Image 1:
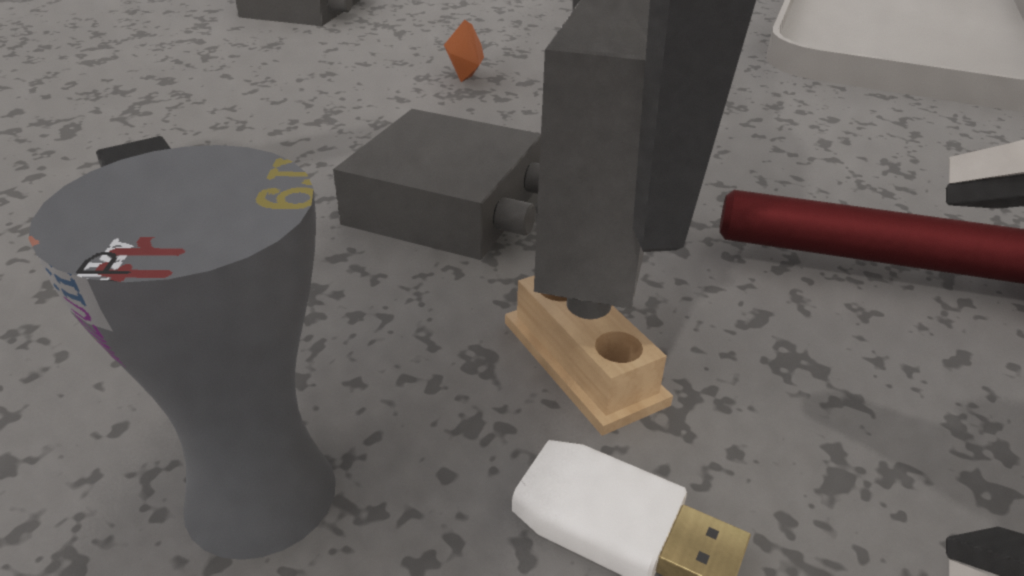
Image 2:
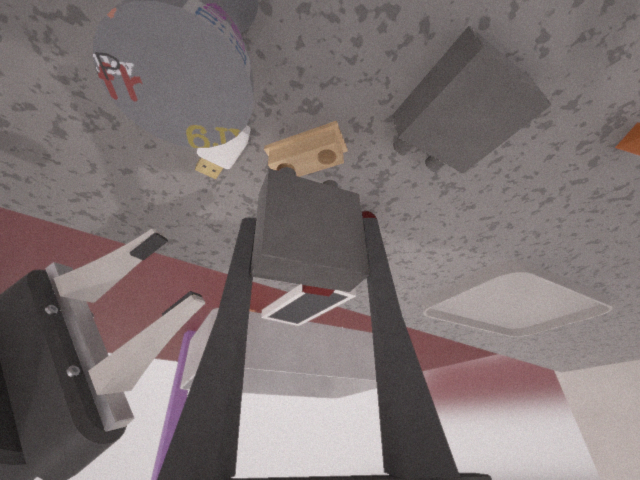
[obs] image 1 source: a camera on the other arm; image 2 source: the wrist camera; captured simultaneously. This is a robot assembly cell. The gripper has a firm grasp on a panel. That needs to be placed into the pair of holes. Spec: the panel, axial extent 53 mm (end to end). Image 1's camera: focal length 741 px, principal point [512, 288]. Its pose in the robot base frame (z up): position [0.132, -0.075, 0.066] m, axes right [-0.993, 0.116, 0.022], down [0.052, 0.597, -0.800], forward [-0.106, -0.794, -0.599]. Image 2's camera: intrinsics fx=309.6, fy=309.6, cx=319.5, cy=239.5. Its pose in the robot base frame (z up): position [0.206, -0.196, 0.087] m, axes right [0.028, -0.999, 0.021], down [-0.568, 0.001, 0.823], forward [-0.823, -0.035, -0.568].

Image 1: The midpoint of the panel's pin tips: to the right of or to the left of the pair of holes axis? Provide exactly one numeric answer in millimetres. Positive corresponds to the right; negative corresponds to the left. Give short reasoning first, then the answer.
Tip at [598, 275], pair of holes at [587, 316]
Gap along the axis ≈ 9.3 mm
Pushed straight in, it lands at [594, 311]
Its miss has a component of 5.8 px to the right
Scale that way ≈ 4.72 px/mm
Offset = 5.8 / 4.72 = 1.2 mm
Answer: 1.2
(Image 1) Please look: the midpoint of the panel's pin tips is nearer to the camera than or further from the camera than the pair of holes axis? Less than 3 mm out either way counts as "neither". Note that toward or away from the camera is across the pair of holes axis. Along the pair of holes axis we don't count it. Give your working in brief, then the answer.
Image 1: tip at [598, 275], pair of holes at [587, 316]
Image 2: tip at [308, 179], pair of holes at [305, 163]
Let g be the gap along the axis, d the offset away from image 1's camera, and s the offset to the right in image 1
s ≈ 1.2 mm
In image 1 it looks 8.5 mm out along the axis: 0.78 g + 0.62 d = 8.5
In image 2 it looks 1.5 mm across the axis (right is positive): 0.97 d - 0.25 s = 1.5
Solving: g = 9.4 mm, d = 1.9 mm
Answer: neither
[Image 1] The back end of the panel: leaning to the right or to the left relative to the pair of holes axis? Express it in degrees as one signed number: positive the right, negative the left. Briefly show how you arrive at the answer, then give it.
Tip at [598, 275]
50 mm back along its center line: [624, 31]
If it were straight, that would be at [625, 32]
The difference has a component of 1.1 px to the left
At about 6.05 px/mm, that's 1.1 / 6.05 = 0.2 mm
Its back end leans asin(0.2 / 50) = 0° that way
Answer: 0
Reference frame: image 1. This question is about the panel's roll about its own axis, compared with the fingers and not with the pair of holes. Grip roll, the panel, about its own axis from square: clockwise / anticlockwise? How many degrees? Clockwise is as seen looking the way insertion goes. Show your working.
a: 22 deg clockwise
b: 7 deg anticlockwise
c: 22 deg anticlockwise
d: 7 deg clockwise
Across its tip, its midline runs from [578, 272] to [618, 279]
Square in the fingers, that would run from [578, 276] to [617, 274]
So it's rolled about 22° clockwise
Answer: a
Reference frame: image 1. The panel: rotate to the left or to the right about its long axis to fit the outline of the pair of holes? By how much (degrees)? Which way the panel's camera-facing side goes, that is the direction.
44 deg right
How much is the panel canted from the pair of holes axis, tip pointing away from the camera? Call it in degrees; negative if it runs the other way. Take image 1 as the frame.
-1
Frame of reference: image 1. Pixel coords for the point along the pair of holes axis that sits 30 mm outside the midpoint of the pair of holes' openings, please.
[601, 191]
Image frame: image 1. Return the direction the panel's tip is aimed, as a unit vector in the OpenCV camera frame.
[-0.02, 0.81, 0.59]
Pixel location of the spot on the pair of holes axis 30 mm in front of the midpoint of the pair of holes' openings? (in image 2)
[305, 209]
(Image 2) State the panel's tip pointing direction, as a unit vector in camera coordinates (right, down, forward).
[-0.03, -0.82, 0.57]
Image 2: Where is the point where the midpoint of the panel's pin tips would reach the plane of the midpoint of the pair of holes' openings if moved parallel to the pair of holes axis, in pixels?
[308, 166]
